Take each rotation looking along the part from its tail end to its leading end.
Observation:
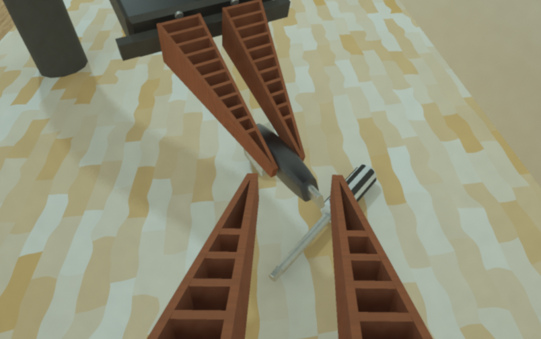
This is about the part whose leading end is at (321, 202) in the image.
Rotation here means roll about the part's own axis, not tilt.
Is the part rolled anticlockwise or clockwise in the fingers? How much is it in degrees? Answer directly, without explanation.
clockwise, 7.3 degrees
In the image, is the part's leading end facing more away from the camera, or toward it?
toward
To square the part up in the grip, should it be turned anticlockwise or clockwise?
anticlockwise
